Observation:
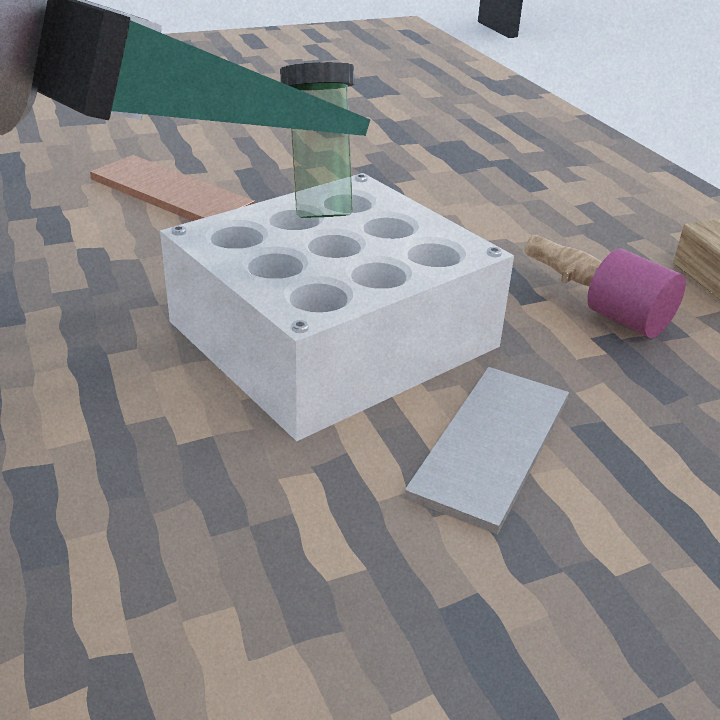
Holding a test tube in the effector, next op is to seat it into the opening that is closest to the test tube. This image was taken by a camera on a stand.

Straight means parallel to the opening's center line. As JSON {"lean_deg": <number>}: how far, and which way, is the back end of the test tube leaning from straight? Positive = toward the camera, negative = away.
{"lean_deg": -24}
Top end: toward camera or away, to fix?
toward
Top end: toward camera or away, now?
away
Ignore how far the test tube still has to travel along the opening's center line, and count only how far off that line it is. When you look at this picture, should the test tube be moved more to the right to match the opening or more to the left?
left
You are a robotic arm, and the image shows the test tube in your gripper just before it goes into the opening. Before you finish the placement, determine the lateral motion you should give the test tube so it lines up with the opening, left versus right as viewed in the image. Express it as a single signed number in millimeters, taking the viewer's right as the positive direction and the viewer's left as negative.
-1.8 mm
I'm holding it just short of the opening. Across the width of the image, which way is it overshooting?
To the right.
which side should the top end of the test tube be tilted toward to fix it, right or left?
right
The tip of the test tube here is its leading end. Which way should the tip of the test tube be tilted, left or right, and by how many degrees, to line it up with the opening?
Left, 4 degrees
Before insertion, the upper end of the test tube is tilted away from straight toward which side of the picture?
Left
